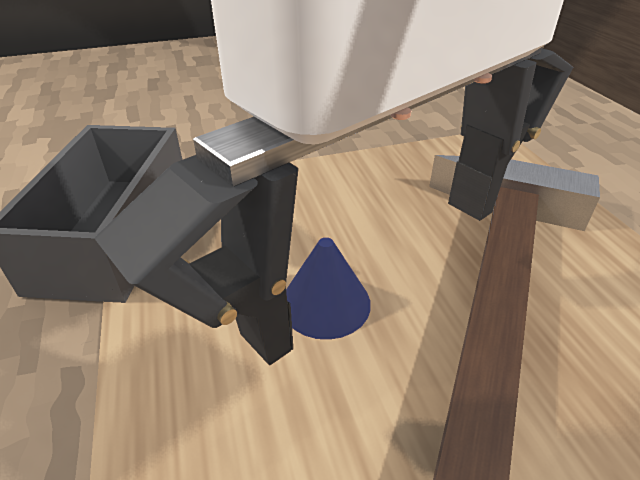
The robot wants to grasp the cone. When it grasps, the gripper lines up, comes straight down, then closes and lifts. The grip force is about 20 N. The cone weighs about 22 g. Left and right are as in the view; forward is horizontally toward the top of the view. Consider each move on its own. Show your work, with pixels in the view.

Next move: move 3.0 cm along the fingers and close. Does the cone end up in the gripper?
Open fingertips: [283, 386] and [451, 263]
Their height above the table: 2.4 cm
Way in: clear.
Between the pads: nothing. They close 1.8 cm to the side of it.
Answer: No

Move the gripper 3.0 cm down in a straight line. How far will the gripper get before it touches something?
Path of the gripper's tip: [383, 264] to [377, 317]
Height above the table: 5.4 cm to 2.4 cm
Nothing is in the way.
Answer: All the way

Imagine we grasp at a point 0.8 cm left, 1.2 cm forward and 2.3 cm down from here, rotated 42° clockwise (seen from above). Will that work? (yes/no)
Open fingertips: [241, 283] and [474, 286]
Their height above the table: 3.1 cm
Way in: clear.
Between the pads: nothing. They close 0.2 cm to the side of it.
Answer: no

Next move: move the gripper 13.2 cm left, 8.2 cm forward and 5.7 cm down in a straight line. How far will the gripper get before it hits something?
Path of the gripper's tip: [383, 264] to [135, 240]
Height above the table: 5.4 cm to -0.2 cm
After 11.8 cm, a finger hits the tray at [86, 280].
Answer: About 11.8 cm

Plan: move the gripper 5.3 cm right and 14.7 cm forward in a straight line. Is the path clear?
Path of the gripper's tip: [383, 264] to [444, 100]
Height above the table: 5.4 cm to 5.4 cm
Nothing is in the way.
Answer: Yes.
